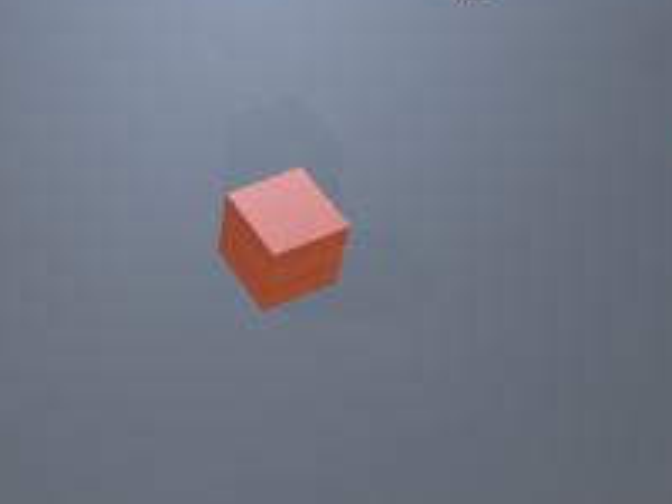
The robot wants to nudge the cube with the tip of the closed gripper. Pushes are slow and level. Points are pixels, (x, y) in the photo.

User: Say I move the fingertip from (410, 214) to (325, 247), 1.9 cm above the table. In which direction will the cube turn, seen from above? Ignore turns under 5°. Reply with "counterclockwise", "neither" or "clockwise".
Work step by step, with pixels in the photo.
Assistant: In the photo, it goes mostly left.
The center of mass is at (281, 238). Projected to the push's height, it's at (284, 224).
The push's line passes below the center of mass.
Pushing left, below the center of mass, turns it clockwise.
Answer: clockwise
